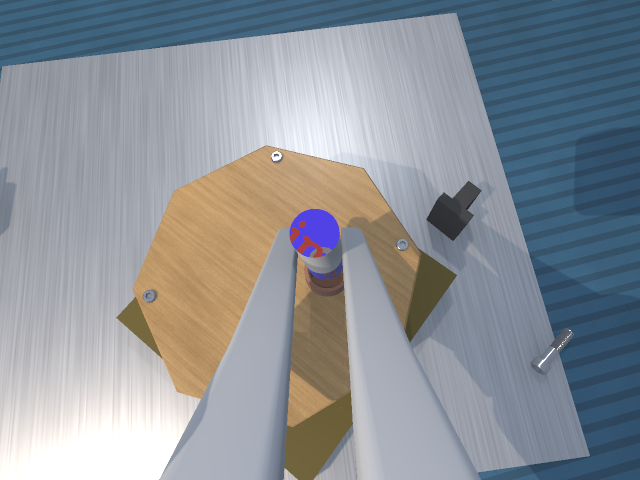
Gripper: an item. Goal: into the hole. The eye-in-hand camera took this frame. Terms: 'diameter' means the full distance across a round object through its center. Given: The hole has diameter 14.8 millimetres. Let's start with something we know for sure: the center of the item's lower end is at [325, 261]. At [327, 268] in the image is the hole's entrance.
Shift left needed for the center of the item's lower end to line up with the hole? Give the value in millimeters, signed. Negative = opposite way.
-0.6
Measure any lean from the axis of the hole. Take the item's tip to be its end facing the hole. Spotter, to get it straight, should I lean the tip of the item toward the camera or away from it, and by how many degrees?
Toward the camera, 7°
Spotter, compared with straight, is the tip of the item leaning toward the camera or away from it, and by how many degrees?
Away from the camera, 7°
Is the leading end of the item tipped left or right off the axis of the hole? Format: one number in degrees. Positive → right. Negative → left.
3
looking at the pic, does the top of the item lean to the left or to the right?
left
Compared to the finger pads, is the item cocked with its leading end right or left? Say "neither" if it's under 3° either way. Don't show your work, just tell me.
Right
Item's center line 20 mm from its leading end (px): [321, 252]
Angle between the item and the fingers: 47°
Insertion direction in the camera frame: [0.02, 0.33, 0.94]
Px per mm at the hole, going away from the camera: 2.3
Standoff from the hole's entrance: 8.9 mm
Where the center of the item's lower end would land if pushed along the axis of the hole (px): [325, 267]
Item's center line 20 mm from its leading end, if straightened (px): [325, 245]
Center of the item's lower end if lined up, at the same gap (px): [327, 262]
